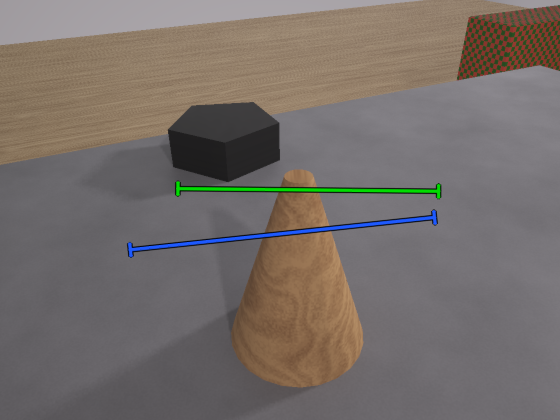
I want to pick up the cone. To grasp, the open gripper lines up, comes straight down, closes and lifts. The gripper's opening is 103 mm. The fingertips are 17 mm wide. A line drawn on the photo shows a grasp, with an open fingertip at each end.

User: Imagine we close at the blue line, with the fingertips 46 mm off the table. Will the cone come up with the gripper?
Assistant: Yes.
